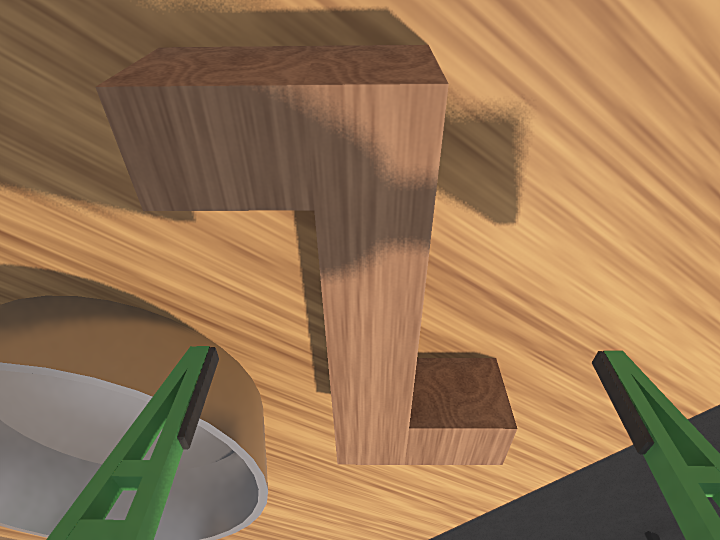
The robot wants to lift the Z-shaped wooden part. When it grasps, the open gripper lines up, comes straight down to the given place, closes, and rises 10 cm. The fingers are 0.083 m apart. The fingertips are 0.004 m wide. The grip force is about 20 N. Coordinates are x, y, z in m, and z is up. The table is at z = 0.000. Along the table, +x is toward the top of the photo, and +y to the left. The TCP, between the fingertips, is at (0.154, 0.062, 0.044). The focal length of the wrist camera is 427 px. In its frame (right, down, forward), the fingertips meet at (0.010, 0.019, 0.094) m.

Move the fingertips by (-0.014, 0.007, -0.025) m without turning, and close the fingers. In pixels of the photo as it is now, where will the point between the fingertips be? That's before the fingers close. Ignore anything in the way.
(372, 317)

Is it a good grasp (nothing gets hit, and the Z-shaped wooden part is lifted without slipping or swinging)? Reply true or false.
true

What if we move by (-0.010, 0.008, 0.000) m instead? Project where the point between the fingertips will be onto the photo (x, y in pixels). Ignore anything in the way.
(368, 380)
